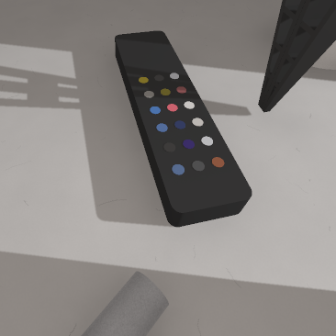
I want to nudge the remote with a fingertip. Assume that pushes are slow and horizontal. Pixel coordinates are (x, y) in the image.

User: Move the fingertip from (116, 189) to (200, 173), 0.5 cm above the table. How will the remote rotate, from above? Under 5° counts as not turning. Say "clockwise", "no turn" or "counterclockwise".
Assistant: counterclockwise
